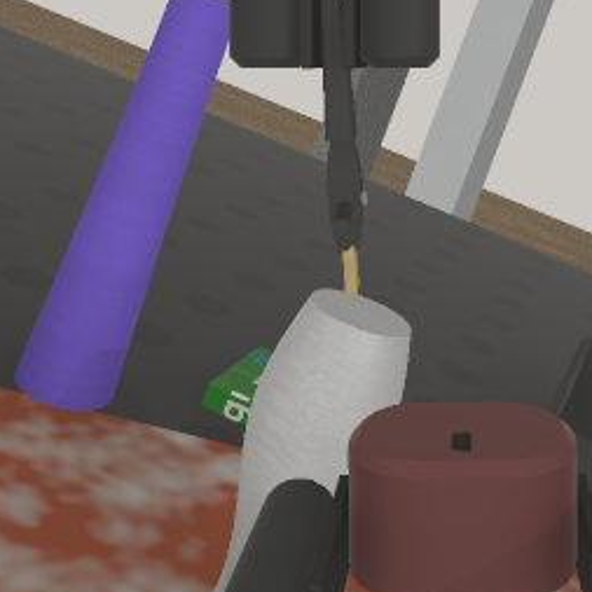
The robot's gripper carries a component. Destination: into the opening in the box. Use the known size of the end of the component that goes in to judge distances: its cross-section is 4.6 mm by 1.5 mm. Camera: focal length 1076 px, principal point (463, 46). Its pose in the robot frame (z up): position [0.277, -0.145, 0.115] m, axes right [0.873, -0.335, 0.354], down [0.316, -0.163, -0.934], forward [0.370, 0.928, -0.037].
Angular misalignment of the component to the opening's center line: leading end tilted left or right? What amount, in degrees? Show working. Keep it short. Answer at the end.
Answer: Leading end at (352, 290)
30 mm back along its center line: (335, 50)
If it were straight, that would be at (350, 50)
The difference has a component of 14.5 px left
At about 8.21 px/mm, that's 14.5 / 8.21 = 1.8 mm
Its back end leans asin(1.8 / 30) = 3° that way, so its leading end points right
=> 3° right
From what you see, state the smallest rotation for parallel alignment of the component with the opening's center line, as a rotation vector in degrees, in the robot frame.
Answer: [1, 3, 0]
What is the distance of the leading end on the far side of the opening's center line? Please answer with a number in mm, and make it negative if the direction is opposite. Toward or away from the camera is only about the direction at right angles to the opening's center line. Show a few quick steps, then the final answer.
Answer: Leading end at (352, 290), opening at (461, 441)
Gap along the axis ≈ 16.1 mm
Pushed straight in, it lands at (353, 415)
Its miss has a component of 28.5 px farther from the camera
Scale that way ≈ 3.5 px/mm
Offset = 28.5 / 3.5 = 8.1 mm
=> 8.1
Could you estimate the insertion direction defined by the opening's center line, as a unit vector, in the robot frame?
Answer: [0.34, -0.09, -0.93]
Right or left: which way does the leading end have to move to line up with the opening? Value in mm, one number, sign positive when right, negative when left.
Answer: 13.1
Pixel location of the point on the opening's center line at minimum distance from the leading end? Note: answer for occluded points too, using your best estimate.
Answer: (461, 308)
